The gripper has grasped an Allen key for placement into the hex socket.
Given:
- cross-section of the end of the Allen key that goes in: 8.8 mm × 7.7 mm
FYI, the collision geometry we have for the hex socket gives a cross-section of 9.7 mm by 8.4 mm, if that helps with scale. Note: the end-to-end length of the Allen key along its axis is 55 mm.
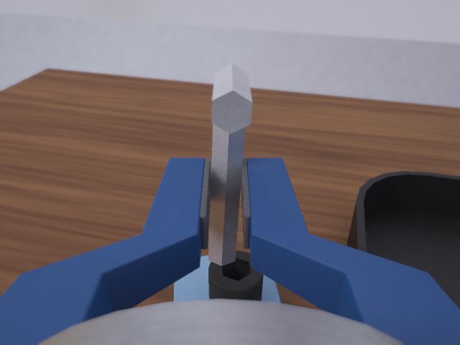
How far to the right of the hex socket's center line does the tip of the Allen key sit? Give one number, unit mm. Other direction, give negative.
-4.2
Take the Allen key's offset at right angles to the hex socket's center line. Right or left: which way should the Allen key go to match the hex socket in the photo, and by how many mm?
Right, 4.2 mm
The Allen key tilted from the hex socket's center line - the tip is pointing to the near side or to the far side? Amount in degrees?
4° to the near side
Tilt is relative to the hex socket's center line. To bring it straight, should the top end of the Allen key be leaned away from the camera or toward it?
Lean it 4 degrees toward the camera.
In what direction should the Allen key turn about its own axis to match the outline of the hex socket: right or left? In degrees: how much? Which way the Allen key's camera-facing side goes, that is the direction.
6° right
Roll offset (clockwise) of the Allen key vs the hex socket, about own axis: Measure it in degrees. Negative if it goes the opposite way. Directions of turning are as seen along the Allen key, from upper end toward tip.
6
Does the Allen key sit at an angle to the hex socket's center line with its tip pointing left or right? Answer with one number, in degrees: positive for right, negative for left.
-2
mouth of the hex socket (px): (236, 268)
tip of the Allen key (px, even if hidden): (221, 257)
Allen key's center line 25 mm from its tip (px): (225, 182)
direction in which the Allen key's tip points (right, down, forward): [-0.05, 0.88, 0.47]
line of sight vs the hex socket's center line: 44°
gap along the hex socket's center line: 5.1 mm
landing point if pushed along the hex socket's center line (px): (221, 269)
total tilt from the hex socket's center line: 5°
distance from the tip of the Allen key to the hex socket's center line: 4.3 mm
